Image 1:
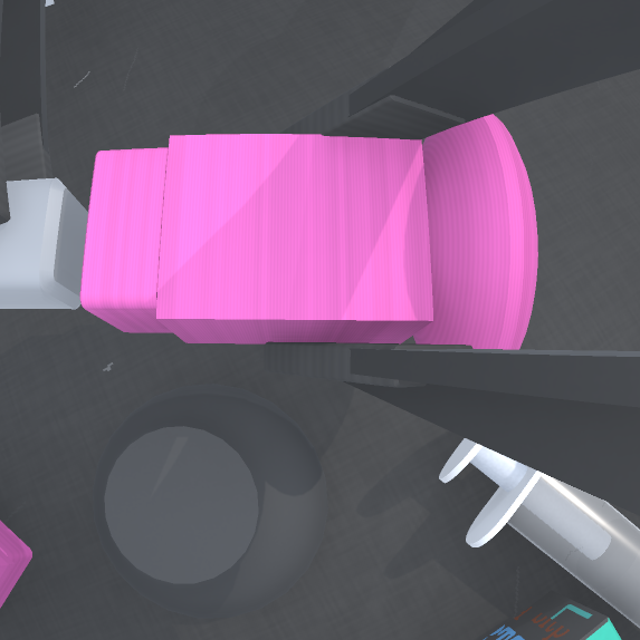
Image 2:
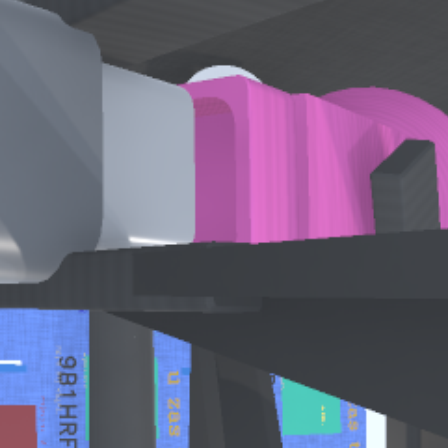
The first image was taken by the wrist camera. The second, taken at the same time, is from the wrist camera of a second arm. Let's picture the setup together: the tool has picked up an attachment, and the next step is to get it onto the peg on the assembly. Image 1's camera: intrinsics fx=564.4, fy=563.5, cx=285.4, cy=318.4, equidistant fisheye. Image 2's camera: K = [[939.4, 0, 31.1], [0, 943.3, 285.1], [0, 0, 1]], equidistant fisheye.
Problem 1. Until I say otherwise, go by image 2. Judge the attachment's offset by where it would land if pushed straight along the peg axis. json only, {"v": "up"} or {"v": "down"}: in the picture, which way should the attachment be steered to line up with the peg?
{"v": "up"}
